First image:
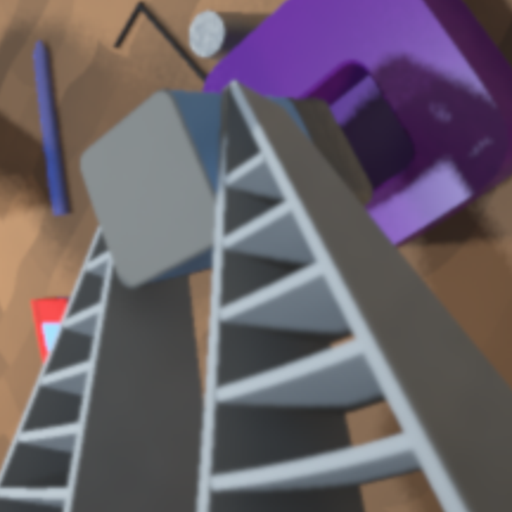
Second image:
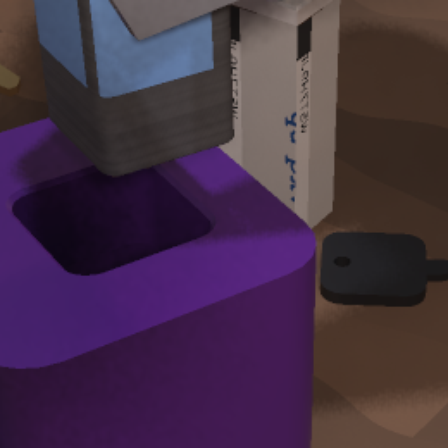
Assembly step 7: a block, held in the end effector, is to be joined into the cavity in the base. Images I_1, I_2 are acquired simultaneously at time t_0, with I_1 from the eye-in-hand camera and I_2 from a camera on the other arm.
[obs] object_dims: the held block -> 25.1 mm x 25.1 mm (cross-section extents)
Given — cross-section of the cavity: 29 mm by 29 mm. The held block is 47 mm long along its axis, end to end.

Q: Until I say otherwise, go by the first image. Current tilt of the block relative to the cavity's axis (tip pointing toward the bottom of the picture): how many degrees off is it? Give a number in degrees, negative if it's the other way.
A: +0.5

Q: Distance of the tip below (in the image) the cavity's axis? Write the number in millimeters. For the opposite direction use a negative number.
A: +6.6

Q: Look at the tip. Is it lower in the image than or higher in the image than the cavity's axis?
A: lower

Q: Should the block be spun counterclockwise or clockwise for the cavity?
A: Counterclockwise

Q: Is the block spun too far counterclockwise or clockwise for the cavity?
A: Clockwise

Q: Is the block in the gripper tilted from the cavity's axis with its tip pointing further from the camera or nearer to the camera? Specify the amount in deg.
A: 1.1° further

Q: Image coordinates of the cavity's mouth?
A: (340, 140)

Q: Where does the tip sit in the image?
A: (305, 174)

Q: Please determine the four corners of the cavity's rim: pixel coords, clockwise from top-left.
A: (271, 123), (355, 54), (419, 158), (324, 222)

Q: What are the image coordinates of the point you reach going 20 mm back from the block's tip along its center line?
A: (249, 181)

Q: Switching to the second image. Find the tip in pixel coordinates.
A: (141, 127)

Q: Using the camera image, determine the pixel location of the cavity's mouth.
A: (110, 212)

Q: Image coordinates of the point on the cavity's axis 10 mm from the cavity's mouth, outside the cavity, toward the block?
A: (105, 163)

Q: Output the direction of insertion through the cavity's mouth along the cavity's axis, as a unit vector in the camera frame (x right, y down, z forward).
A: [-0.03, 0.69, 0.72]

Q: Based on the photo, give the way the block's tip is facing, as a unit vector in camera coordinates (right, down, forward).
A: [-0.01, 0.71, 0.71]

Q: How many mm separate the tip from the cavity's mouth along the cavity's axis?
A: 16.8 mm

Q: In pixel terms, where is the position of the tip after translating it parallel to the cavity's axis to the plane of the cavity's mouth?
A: (147, 210)

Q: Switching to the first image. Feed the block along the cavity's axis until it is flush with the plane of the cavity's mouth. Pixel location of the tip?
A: (342, 167)

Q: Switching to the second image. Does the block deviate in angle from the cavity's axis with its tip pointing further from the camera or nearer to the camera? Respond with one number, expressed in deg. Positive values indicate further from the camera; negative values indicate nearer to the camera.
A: -1.1
